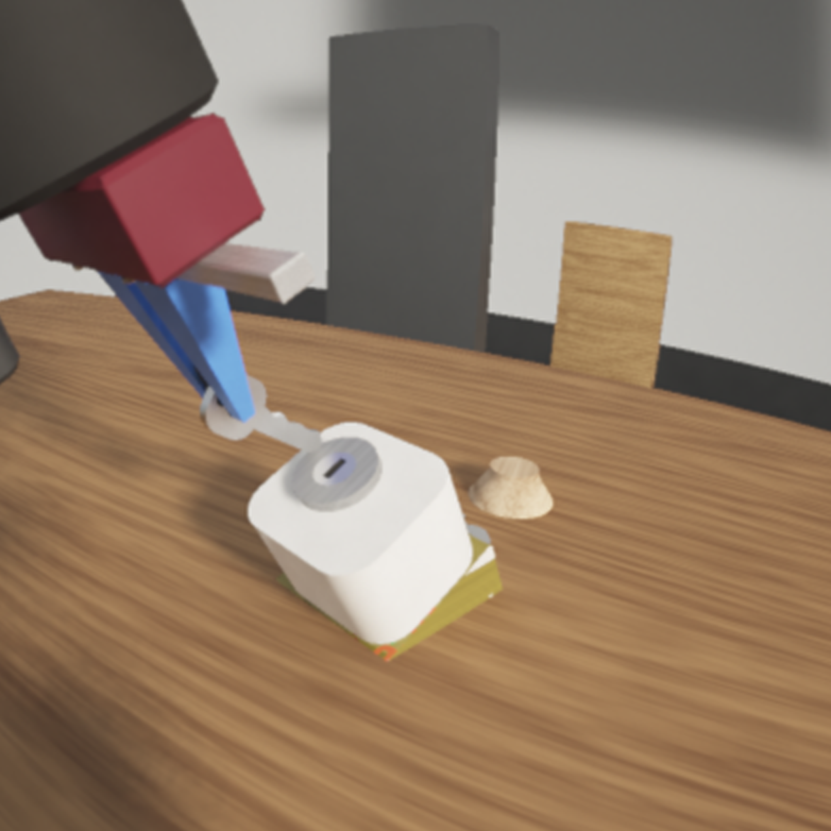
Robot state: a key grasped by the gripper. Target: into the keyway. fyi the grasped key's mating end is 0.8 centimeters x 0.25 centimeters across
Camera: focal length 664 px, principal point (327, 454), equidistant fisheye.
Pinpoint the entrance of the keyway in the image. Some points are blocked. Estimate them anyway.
(334, 468)
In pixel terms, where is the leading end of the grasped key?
(318, 443)
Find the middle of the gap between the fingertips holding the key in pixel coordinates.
(231, 410)
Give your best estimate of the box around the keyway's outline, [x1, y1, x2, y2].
[321, 457, 347, 479]
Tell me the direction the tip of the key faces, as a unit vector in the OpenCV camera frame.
[0.62, 0.28, 0.73]
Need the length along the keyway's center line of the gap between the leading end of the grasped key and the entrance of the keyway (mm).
0.8 mm
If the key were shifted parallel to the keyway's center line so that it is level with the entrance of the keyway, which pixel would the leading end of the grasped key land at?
(319, 444)
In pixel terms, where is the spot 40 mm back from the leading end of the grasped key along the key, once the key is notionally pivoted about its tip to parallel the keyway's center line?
(270, 345)
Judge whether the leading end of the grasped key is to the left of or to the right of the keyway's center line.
Left
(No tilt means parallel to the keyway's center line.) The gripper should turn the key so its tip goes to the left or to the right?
So the tip goes to the left.
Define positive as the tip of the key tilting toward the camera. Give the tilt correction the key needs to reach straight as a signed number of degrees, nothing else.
16
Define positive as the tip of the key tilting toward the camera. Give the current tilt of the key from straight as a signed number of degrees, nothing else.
-16
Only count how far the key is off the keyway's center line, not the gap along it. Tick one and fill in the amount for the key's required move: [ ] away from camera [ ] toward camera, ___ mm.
Toward camera, 14.1 mm
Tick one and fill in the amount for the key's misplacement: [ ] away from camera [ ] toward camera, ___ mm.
Away from camera, 14.1 mm
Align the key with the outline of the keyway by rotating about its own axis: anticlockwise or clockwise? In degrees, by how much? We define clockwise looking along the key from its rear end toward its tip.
Unclear from this view: probably between 25° clockwise and 5° anticlockwise. I'd look again from closer, or from another side.
